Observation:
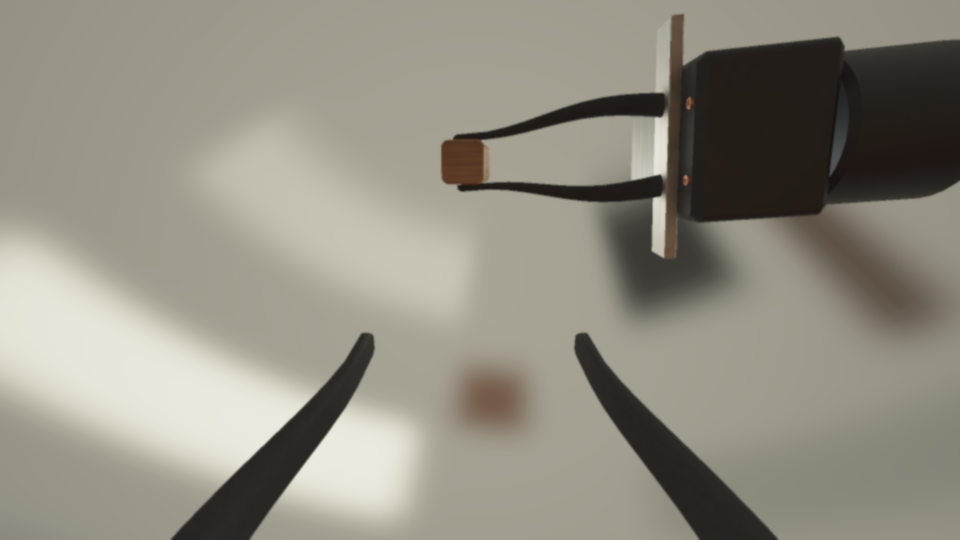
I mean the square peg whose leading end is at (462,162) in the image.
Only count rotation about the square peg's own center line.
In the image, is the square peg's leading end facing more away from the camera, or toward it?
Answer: Toward
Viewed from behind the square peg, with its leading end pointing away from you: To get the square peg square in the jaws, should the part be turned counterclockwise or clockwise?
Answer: Clockwise
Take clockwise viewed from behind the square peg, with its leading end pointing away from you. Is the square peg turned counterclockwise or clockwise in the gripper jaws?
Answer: Counterclockwise
